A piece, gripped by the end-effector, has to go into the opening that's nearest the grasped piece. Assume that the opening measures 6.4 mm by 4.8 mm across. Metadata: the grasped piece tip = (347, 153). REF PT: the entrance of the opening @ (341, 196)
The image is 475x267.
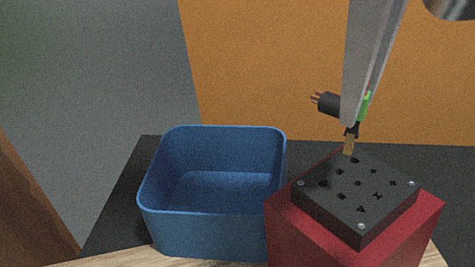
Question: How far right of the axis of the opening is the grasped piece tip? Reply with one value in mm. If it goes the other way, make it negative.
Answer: 0
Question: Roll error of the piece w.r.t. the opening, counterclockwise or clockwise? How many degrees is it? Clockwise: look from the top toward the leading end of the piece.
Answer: Unclear from this view: somewhere between 0° and 42° counterclockwise. I'd look again from closer, or from another side.
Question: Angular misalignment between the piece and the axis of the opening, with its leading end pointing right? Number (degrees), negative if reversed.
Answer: -3
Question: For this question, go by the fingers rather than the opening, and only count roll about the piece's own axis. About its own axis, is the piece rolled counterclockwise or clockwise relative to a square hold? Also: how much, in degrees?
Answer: Hard to tell from this view: somewhere between 19° clockwise and 23° counterclockwise. A closer look or another angle would help.
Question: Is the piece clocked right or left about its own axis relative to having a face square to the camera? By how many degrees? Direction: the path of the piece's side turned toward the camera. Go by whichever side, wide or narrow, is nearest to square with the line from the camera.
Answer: Unclear from this view: probably between 40° left and 2° right. A closer look or another angle would help.
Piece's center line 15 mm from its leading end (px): (351, 133)
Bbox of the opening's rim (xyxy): [335, 192, 346, 200]
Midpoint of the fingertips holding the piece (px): (354, 115)
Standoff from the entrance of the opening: 42 mm
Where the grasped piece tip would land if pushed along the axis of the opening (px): (341, 195)
